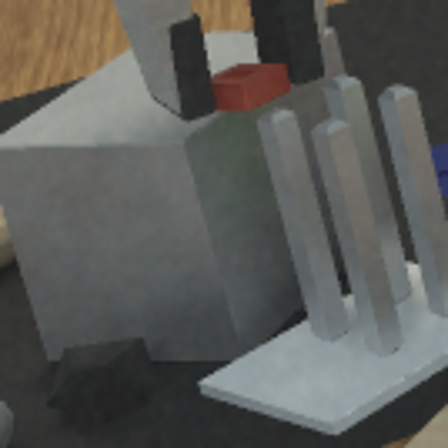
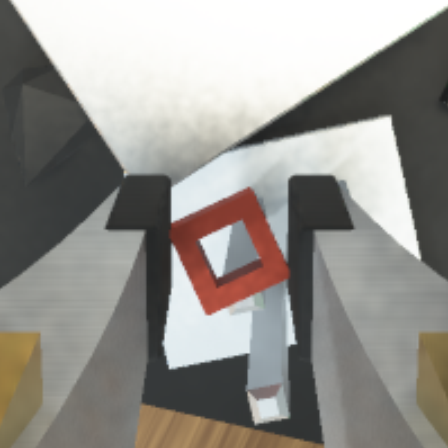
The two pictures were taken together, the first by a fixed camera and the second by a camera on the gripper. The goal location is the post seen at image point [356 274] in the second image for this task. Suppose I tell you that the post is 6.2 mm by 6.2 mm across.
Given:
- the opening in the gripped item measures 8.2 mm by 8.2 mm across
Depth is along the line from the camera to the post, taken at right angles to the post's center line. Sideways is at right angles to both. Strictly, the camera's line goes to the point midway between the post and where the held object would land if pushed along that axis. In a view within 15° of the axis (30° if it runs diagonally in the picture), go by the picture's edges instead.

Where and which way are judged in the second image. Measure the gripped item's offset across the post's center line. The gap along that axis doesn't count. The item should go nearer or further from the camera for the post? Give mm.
Further, 6.4 mm.
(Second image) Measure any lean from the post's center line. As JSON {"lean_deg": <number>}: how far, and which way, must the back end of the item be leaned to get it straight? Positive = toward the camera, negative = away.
{"lean_deg": -5}
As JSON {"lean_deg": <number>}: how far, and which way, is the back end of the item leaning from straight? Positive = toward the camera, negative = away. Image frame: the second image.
{"lean_deg": 5}
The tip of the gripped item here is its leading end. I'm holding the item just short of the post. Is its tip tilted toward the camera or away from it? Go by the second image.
Away from the camera.
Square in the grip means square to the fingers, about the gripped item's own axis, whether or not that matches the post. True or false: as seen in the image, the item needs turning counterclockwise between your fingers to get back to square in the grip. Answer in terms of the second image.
False
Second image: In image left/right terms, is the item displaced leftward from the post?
Yes
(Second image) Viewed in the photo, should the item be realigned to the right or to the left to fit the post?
Right
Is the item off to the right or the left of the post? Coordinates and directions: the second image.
It's off to the left.
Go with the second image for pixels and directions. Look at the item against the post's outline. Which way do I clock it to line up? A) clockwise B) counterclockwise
A
